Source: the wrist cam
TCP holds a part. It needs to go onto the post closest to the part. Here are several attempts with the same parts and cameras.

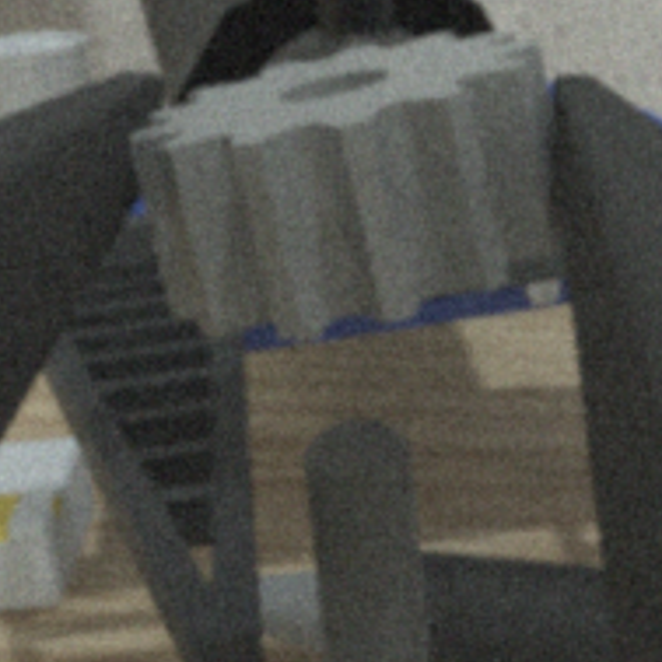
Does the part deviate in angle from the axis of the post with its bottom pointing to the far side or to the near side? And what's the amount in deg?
near side, 2°
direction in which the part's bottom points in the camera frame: [0.21, 0.95, 0.23]
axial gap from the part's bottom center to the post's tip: 14.1 mm

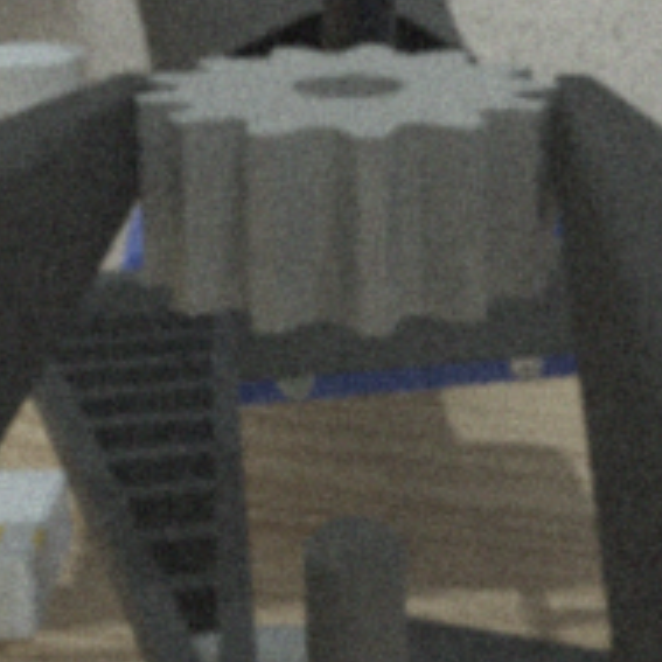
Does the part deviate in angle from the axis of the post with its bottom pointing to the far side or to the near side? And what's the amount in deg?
0°
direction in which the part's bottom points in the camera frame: [0.00, 0.97, 0.25]
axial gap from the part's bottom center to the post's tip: 25.4 mm

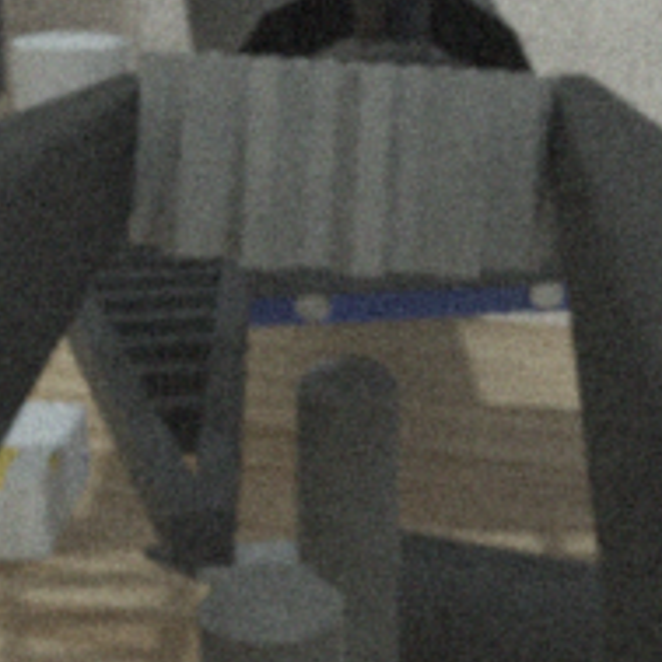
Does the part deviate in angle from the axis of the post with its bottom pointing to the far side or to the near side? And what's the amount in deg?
near side, 9°
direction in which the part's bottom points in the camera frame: [-0.06, 1.00, 0.05]
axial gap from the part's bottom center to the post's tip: 12.2 mm

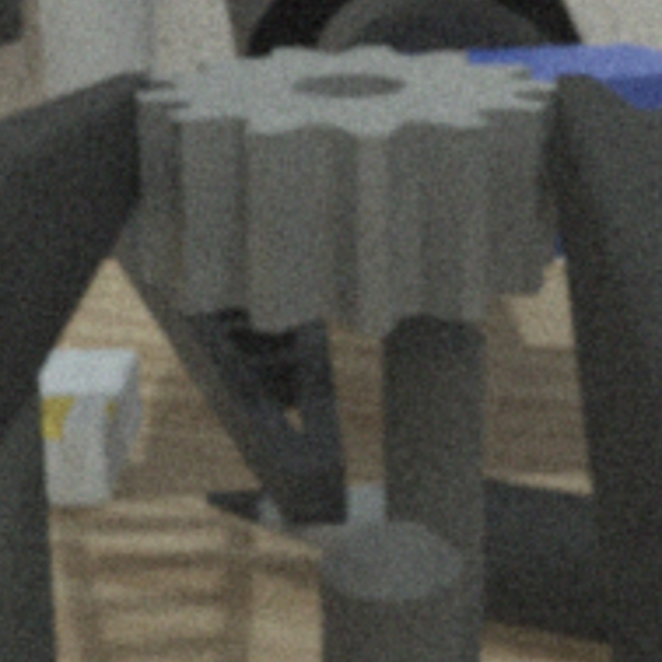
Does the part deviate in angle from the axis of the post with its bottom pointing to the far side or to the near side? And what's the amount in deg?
0°
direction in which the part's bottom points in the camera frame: [-0.01, 0.97, 0.25]
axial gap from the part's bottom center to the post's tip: 6.9 mm
